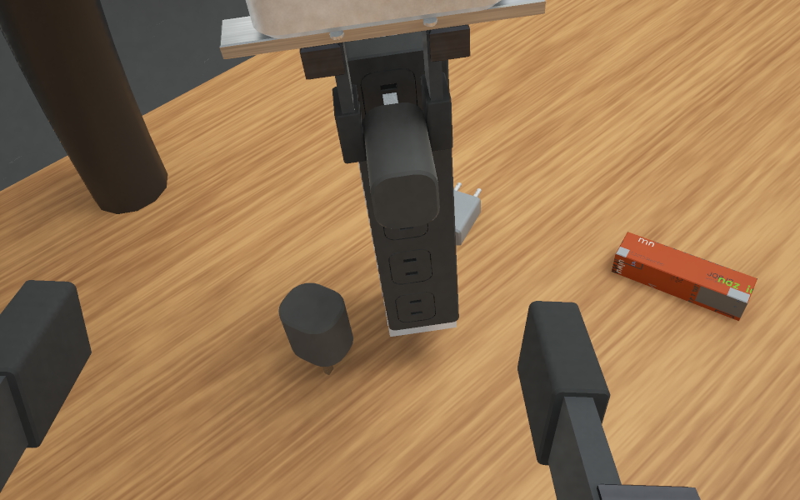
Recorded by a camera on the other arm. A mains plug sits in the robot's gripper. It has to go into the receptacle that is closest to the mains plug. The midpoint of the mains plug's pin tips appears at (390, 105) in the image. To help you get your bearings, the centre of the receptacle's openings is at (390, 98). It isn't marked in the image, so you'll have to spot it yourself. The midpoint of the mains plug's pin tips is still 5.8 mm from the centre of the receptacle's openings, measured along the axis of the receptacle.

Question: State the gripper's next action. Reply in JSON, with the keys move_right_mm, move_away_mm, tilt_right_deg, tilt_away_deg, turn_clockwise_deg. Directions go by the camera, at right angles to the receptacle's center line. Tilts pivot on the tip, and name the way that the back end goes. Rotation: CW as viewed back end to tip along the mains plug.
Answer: {"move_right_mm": 0.1, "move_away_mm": 0.3, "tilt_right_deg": 0, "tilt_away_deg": 0, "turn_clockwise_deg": 0}

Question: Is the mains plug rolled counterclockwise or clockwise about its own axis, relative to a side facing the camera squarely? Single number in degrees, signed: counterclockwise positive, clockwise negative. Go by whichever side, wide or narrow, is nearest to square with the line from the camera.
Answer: -2

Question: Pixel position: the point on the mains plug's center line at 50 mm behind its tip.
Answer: (402, 180)

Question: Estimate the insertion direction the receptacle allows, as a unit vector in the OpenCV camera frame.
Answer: [-0.11, -0.76, 0.65]

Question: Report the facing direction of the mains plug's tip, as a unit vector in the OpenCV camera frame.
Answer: [-0.11, -0.76, 0.65]

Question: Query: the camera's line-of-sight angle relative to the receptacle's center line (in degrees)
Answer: 38 degrees

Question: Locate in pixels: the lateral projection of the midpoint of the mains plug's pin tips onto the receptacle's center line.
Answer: (391, 105)

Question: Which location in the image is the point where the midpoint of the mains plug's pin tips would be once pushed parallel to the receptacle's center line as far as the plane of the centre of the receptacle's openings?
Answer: (389, 97)

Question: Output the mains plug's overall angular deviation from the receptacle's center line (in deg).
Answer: 0 degrees
